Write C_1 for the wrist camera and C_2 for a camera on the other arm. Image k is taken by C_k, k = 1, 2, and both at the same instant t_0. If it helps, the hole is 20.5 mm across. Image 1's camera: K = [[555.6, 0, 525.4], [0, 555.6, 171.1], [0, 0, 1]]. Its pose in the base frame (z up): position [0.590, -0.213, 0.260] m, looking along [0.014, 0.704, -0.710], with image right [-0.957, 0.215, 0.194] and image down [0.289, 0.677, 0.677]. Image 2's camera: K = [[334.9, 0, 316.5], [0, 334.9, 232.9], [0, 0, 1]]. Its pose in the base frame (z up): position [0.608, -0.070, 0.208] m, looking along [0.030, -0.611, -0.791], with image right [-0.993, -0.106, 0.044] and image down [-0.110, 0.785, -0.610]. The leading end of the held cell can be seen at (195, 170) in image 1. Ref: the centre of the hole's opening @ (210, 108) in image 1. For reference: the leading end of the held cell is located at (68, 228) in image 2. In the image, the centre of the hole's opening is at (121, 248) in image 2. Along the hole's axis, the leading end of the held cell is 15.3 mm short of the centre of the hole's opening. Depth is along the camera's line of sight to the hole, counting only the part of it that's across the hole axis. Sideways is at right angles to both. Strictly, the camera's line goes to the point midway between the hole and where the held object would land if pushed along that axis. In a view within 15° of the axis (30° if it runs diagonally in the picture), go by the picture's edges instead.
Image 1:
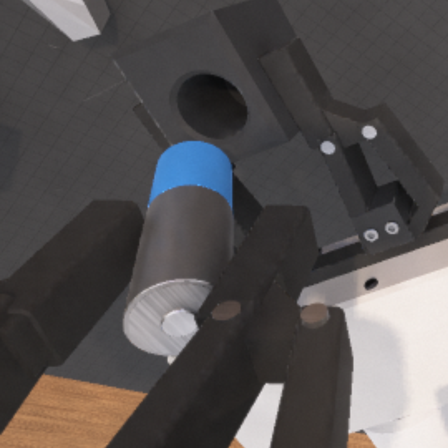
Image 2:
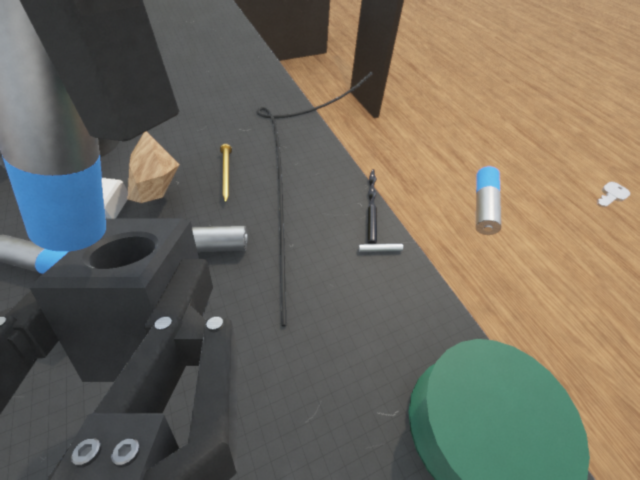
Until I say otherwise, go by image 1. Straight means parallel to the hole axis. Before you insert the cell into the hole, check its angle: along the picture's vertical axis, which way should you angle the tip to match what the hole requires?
Down
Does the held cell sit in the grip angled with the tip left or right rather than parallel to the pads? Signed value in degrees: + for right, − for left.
-25
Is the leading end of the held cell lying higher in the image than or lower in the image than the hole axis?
lower
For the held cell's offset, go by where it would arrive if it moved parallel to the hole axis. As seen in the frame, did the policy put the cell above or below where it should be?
Below
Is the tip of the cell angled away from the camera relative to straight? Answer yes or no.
yes
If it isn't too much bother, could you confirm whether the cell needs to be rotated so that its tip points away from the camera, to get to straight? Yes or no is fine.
No
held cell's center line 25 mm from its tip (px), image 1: (191, 214)
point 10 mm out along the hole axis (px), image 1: (192, 119)
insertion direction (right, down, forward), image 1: [-0.03, -0.41, 0.91]
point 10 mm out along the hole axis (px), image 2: (112, 223)
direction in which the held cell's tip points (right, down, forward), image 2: [-0.35, 0.67, 0.65]
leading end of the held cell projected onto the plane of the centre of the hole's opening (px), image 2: (87, 270)
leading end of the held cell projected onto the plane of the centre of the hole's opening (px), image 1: (220, 150)
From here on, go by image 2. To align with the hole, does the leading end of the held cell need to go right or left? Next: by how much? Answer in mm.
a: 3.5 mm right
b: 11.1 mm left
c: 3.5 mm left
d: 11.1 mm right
d
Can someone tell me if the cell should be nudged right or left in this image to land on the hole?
It should be nudged right.
